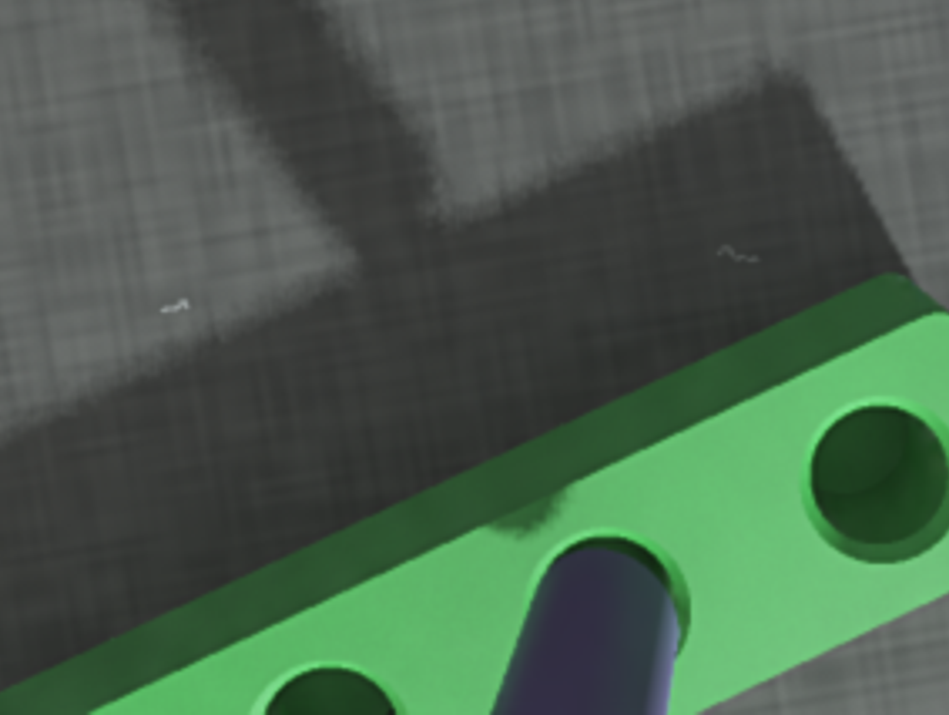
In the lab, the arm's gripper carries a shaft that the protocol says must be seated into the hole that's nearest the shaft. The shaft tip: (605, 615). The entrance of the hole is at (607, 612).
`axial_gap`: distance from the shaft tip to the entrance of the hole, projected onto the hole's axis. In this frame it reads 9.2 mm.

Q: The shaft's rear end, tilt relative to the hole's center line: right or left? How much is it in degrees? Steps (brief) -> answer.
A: Leading end at (605, 615)
20 mm back along its center line: (583, 704)
If it were straight, that would be at (626, 708)
The difference has a component of 41.7 px left
At about 8.58 px/mm, that's 41.7 / 8.58 = 4.9 mm
Its rear end leans asin(4.9 / 20) = 14° that way, so its leading end points right
Answer: Left, 14 degrees
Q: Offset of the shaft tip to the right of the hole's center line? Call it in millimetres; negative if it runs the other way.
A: -0.3
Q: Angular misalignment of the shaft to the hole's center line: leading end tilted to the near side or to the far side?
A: Far side
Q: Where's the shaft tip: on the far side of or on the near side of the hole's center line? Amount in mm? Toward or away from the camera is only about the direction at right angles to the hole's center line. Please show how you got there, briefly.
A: Leading end at (605, 615), hole at (607, 612)
Gap along the axis ≈ 9.2 mm
Pushed straight in, it lands at (597, 579)
Its miss has a component of 34.1 px to the near side
Scale that way ≈ 7.18 px/mm
Offset = 34.1 / 7.18 = 4.7 mm
Answer: Near side, 4.7 mm
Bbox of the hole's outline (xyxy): [536, 541, 677, 683]
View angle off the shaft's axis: 29 degrees
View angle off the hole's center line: 29 degrees
